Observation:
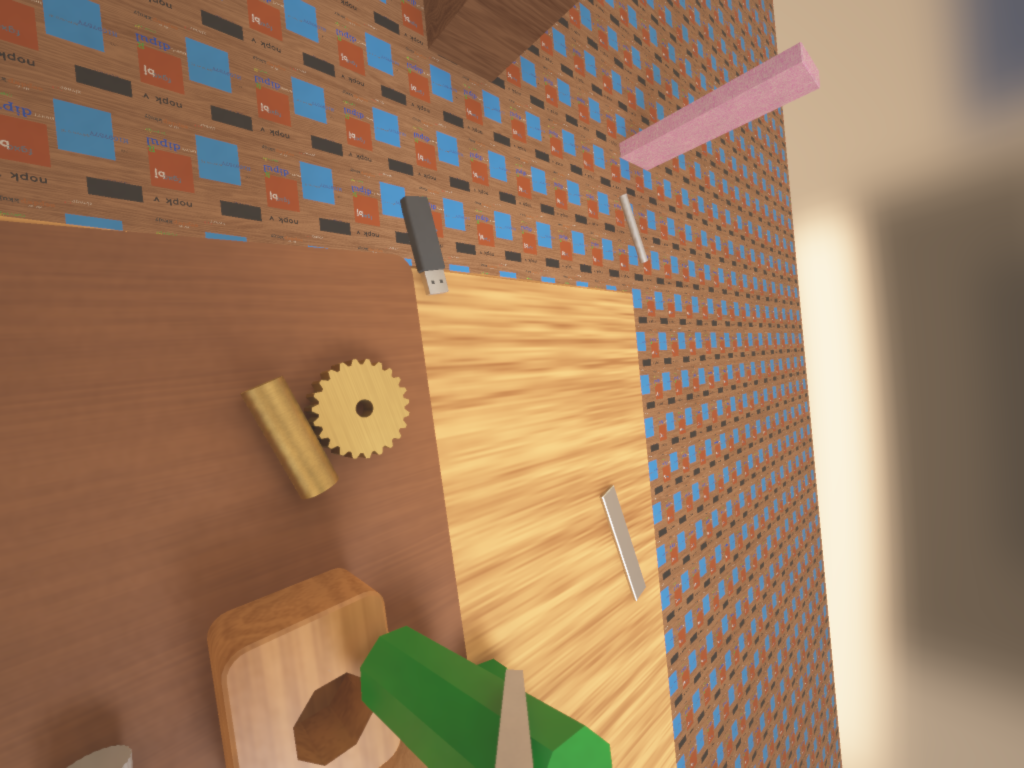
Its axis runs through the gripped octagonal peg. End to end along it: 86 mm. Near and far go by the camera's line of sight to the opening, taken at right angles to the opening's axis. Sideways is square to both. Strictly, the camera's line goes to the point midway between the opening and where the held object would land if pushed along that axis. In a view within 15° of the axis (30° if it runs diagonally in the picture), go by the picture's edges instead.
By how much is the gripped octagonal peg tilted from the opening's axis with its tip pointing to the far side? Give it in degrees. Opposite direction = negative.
6
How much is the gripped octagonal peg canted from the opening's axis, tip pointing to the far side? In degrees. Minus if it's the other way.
6
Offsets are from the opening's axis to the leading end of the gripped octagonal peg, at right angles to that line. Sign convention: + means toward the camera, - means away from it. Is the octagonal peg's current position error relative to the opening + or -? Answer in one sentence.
The error is +.
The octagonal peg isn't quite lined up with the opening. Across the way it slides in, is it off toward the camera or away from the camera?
toward
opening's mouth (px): (336, 718)
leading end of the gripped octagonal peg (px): (395, 668)
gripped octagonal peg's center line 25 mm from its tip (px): (430, 694)
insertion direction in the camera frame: [-0.66, 0.06, 0.75]
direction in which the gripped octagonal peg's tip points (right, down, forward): [-0.64, 0.17, 0.75]
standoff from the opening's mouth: 9.8 mm
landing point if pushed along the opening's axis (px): (383, 656)
